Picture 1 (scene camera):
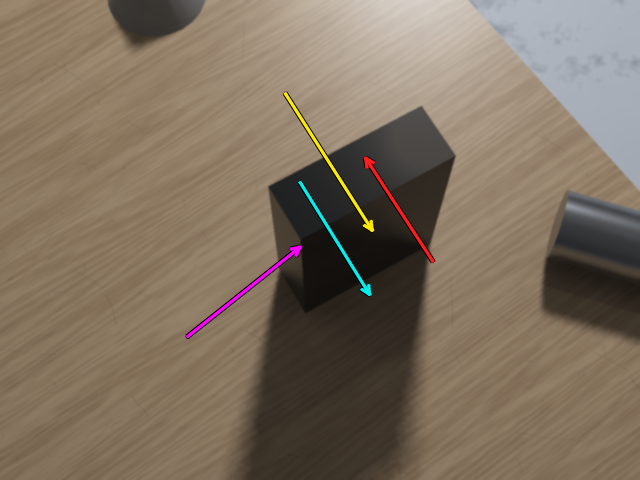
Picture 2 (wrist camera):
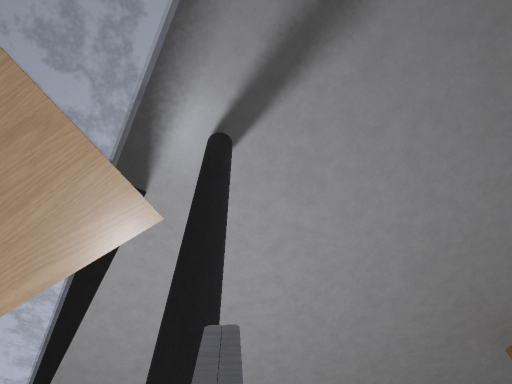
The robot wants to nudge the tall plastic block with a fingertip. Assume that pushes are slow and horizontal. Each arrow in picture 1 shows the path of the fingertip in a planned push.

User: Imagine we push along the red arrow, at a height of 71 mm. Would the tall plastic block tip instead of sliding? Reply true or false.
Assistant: true
